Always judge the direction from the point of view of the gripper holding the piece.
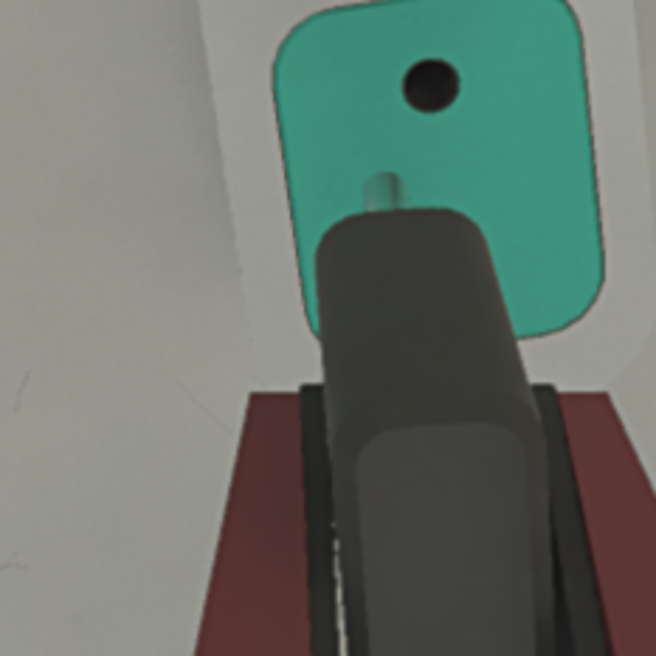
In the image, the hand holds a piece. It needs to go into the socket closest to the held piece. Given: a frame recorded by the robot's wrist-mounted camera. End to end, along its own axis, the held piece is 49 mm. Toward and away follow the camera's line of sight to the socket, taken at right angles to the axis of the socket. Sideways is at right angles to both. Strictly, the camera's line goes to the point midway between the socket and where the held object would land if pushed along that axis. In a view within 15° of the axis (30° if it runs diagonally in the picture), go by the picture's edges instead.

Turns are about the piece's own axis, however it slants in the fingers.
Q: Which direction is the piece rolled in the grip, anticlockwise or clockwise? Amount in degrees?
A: 5° anticlockwise
